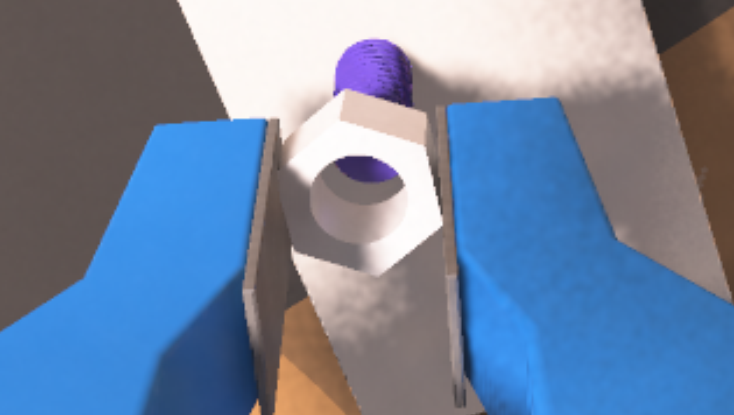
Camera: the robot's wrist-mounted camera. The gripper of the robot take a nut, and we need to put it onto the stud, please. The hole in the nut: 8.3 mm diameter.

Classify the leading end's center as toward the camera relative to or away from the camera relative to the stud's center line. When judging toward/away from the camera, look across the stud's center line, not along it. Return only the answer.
toward

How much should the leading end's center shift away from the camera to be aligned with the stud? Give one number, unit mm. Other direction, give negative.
0.9

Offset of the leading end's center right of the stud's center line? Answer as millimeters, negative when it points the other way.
-0.5

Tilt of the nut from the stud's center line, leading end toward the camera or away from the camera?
away

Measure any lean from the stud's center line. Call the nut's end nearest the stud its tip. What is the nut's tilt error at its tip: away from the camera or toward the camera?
The tip is off by 4° away from the camera.
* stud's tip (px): (371, 148)
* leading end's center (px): (364, 162)
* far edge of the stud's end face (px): (370, 184)
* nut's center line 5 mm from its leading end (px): (360, 189)
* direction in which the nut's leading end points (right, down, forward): [0.00, -0.28, 0.96]
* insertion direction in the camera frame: [-0.05, -0.36, 0.93]

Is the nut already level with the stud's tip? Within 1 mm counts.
no
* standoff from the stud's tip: 4.2 mm
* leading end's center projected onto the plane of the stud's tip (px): (365, 139)
